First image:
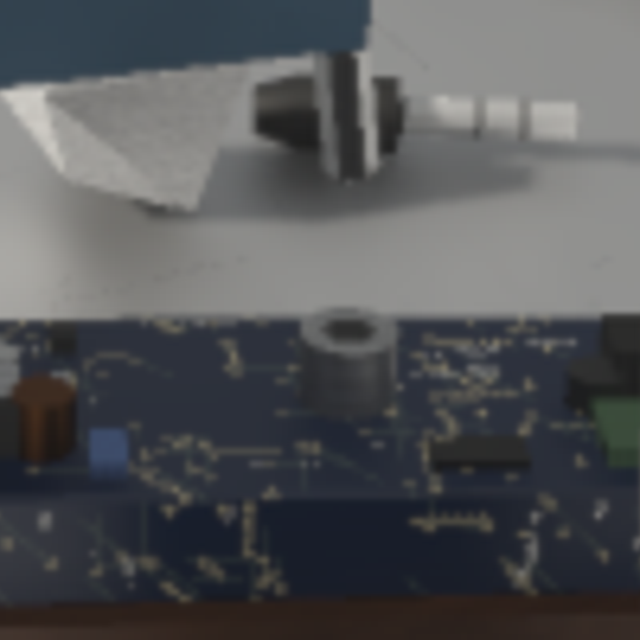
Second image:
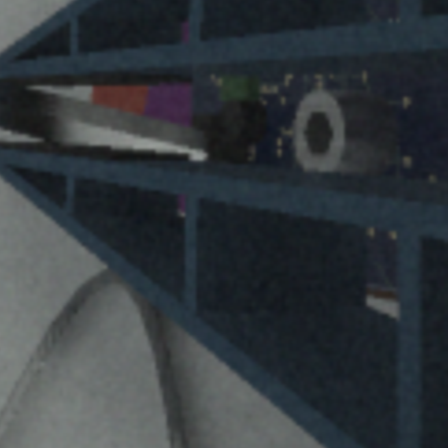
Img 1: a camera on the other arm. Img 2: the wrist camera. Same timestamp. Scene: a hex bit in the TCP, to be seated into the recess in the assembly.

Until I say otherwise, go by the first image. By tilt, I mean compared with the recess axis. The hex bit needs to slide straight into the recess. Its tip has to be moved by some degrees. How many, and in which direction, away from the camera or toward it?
11 degrees, toward the camera.
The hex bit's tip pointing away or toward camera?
away
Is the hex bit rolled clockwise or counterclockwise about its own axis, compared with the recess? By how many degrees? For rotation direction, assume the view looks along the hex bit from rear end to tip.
Unclear from this view: somewhere between 17° clockwise and 11° counterclockwise. A closer look or another angle would help.
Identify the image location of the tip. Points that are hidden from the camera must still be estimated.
(352, 168)
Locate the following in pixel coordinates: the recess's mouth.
(349, 330)
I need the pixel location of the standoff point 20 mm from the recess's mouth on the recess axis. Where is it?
(358, 164)
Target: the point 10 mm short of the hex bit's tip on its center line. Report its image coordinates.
(344, 91)
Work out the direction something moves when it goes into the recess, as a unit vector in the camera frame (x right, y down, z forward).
[-0.07, 0.91, 0.42]
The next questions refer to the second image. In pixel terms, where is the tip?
(194, 152)
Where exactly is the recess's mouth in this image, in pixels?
(318, 133)
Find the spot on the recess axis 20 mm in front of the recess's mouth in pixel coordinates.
(180, 129)
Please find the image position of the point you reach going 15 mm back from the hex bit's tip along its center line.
(92, 127)
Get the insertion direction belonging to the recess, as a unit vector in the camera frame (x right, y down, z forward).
[0.92, 0.07, 0.40]
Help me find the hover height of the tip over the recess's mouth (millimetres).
18 mm
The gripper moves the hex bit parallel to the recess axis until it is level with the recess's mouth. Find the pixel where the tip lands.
(320, 154)
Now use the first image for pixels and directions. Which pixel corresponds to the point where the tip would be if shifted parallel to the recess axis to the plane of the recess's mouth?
(343, 319)
